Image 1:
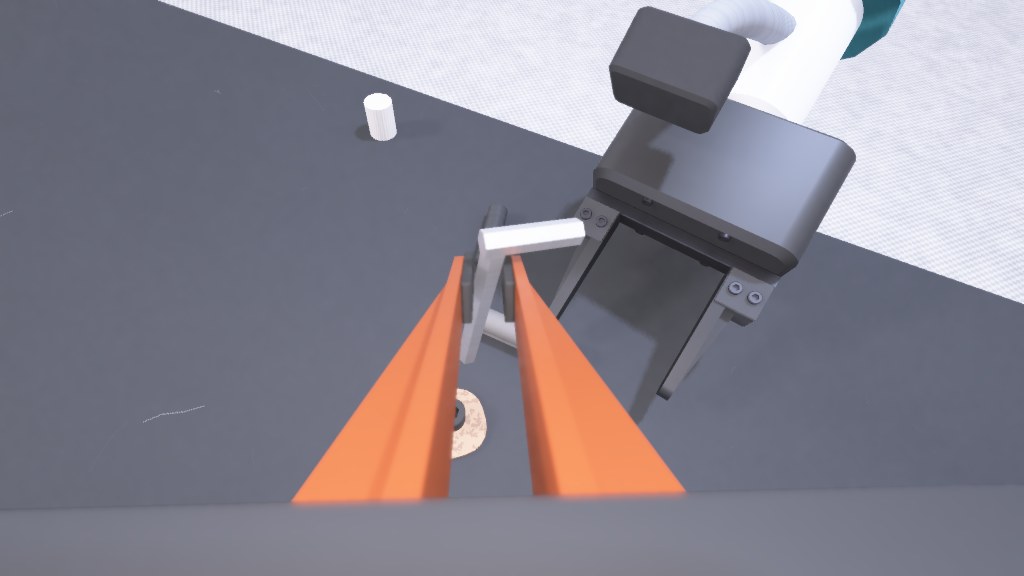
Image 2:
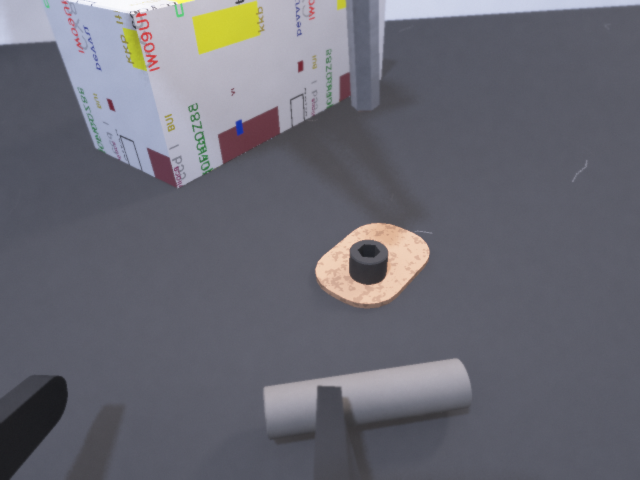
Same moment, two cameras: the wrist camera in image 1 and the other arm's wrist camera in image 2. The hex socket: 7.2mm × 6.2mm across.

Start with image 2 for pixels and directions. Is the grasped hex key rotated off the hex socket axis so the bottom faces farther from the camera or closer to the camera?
farther
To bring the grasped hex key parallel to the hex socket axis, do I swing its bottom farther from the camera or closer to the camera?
closer
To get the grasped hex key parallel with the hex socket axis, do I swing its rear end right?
yes
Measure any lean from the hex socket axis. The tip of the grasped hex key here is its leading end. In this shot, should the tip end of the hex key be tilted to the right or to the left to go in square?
It should be tilted to the left.
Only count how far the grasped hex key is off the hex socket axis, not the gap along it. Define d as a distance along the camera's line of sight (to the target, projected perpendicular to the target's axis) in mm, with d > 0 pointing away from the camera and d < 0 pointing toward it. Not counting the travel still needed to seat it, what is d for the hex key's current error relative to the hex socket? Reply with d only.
-7.0
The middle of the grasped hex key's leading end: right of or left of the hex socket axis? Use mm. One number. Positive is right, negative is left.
-2.8
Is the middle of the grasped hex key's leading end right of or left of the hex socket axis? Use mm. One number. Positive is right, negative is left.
-2.8
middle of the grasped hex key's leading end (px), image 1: (466, 356)
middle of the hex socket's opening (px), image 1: (450, 411)
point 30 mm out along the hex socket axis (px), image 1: (448, 386)
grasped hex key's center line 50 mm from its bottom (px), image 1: (489, 266)
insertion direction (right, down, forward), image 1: [-0.06, 0.54, 0.84]
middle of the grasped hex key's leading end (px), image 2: (365, 106)
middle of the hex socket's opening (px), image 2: (368, 250)
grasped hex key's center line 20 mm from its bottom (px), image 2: (362, 14)
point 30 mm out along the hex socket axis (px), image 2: (373, 165)
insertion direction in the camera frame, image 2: [0.02, 0.78, 0.62]
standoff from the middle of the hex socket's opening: 49.4 mm
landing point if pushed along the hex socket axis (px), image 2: (359, 265)
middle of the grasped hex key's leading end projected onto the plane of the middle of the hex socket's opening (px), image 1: (467, 403)
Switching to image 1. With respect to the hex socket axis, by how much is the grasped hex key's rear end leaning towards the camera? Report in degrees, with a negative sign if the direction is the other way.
-1
